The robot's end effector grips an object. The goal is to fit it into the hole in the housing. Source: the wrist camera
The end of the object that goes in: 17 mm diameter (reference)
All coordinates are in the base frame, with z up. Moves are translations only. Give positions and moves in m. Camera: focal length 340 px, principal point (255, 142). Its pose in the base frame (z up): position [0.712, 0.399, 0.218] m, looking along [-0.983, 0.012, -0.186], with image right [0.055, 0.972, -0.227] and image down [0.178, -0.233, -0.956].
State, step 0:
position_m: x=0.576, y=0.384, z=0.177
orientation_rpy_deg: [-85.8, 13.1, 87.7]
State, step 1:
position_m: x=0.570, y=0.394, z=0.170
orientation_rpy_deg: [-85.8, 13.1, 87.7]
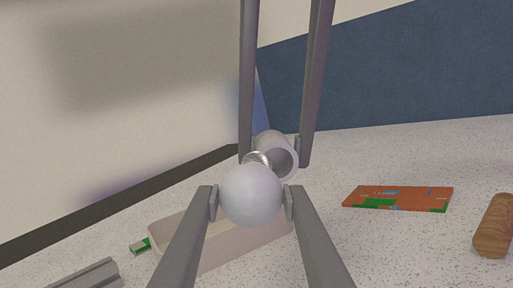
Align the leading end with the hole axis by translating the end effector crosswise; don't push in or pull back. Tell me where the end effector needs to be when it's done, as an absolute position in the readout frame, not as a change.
x=0.570, y=0.405, z=0.166
